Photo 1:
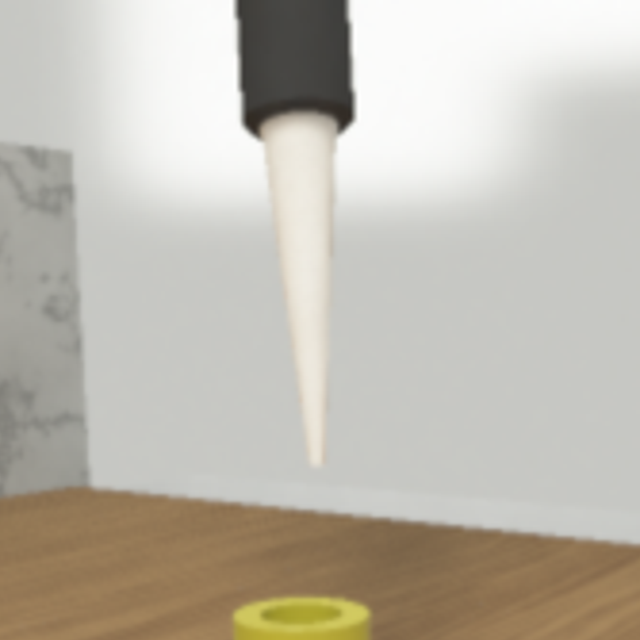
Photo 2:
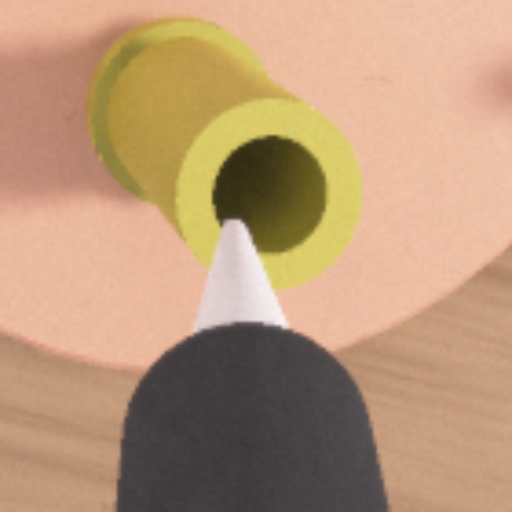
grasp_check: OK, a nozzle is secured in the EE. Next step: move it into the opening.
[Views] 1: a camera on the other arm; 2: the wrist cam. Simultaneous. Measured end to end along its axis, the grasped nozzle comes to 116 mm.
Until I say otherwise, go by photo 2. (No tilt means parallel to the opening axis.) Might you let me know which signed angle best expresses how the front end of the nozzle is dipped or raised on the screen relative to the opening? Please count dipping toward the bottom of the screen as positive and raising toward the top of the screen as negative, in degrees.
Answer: -4.2°
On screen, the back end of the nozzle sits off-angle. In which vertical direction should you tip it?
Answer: Up
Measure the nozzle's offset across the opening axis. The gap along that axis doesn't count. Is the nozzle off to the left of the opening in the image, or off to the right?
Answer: It's off to the left.
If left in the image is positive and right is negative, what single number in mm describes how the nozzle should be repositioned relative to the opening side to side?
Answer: -8.0 mm
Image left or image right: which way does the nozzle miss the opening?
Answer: Image left
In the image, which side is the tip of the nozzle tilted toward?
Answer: Right
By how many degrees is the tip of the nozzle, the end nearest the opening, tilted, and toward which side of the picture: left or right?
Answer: 10.1° to the right
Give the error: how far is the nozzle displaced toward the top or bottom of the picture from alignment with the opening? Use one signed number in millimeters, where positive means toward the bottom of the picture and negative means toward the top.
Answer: -1.0 mm
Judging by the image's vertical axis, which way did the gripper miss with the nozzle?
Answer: Up
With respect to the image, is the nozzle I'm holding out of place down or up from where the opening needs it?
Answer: up
